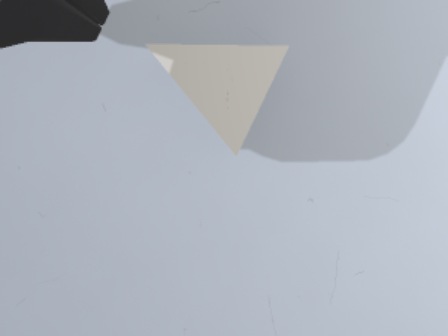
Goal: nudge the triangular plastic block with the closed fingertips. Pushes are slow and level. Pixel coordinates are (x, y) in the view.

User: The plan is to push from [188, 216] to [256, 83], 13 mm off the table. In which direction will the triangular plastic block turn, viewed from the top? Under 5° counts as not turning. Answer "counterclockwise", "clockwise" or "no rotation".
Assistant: counterclockwise
